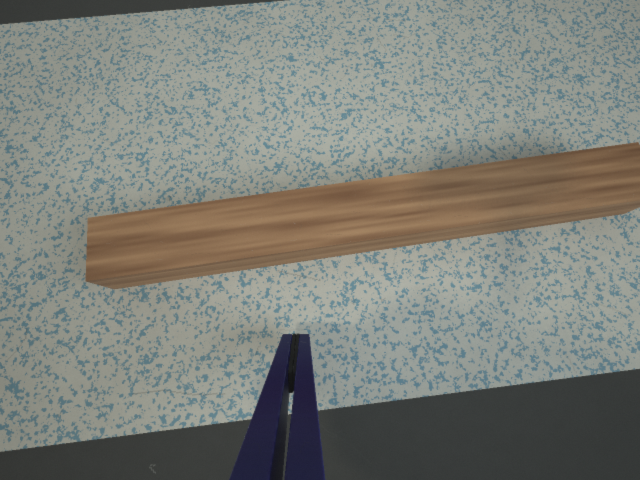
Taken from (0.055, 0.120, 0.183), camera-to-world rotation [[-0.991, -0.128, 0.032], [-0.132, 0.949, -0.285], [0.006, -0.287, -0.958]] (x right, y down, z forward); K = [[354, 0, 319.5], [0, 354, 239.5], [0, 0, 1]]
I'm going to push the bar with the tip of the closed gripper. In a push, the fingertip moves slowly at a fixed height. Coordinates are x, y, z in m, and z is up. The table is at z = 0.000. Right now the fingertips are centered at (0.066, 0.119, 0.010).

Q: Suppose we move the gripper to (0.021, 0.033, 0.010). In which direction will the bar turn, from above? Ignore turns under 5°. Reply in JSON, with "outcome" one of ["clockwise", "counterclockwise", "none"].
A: {"outcome": "none"}

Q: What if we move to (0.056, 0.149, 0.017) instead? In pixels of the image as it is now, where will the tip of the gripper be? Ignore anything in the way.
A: (307, 417)

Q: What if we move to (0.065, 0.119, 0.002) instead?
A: (298, 342)
